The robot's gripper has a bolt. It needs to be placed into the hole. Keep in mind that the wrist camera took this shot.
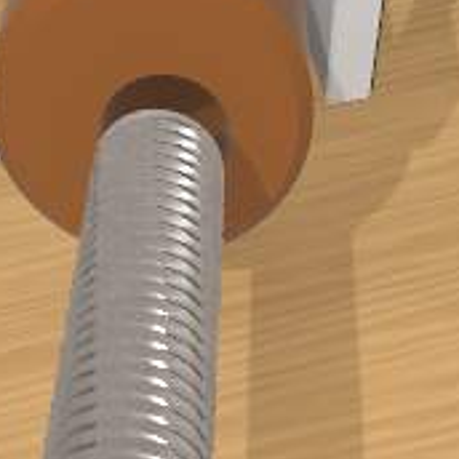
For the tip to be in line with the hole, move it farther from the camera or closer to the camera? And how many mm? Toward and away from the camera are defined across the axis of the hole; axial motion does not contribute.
2.1 mm farther

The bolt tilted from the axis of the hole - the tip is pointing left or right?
Right

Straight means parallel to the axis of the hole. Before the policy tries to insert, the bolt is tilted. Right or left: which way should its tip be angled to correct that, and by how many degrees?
Left, 2 degrees
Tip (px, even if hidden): (159, 167)
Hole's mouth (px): (165, 137)
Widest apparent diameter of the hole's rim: 133 px
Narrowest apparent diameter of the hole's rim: 121 px
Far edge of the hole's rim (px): (162, 196)
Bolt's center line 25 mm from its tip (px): (148, 266)
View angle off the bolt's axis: 31 deg
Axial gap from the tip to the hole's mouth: 12.1 mm
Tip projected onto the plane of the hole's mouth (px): (161, 125)
